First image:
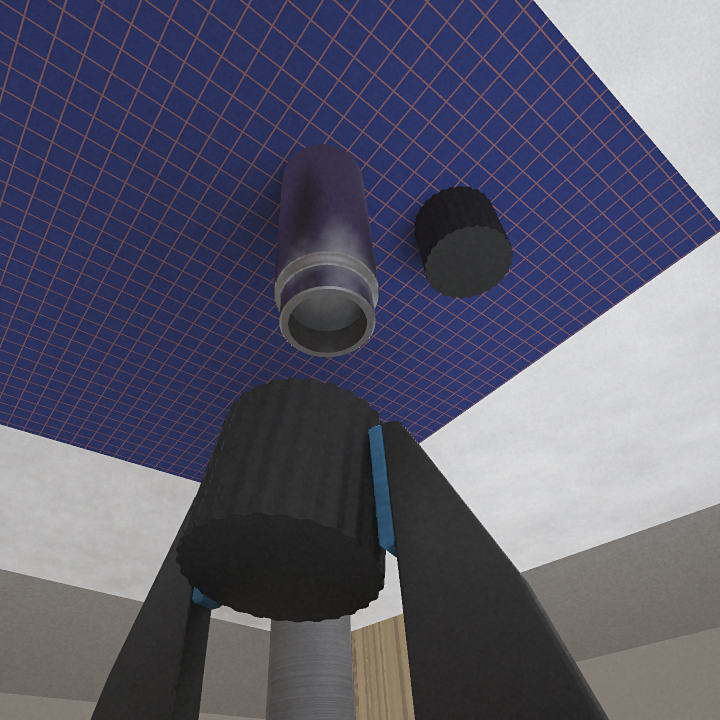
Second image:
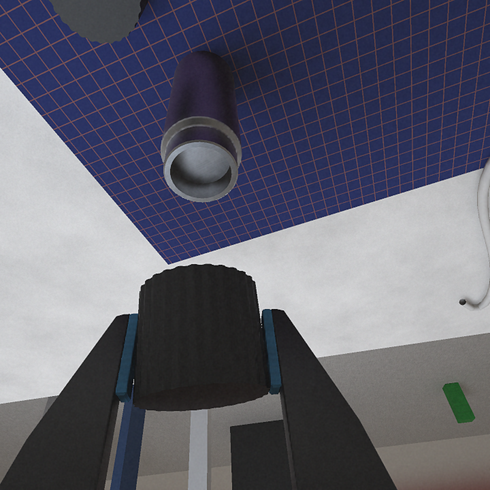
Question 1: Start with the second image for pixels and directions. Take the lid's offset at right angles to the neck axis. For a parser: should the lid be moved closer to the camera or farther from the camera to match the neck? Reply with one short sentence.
It should be moved closer to the camera.

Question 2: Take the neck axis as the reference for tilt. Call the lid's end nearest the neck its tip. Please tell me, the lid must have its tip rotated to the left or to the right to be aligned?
To the right.

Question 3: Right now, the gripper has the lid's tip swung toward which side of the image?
Left

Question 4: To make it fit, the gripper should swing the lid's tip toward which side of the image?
Right

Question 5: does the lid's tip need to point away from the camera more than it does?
yes

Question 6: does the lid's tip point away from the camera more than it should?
no
